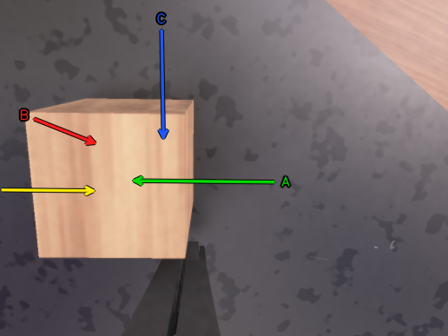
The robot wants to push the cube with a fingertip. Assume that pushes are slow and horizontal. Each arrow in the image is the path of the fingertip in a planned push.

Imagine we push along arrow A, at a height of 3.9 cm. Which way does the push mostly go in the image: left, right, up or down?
left

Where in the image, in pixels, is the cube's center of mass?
(128, 166)

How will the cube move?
It slides along with almost no turn.
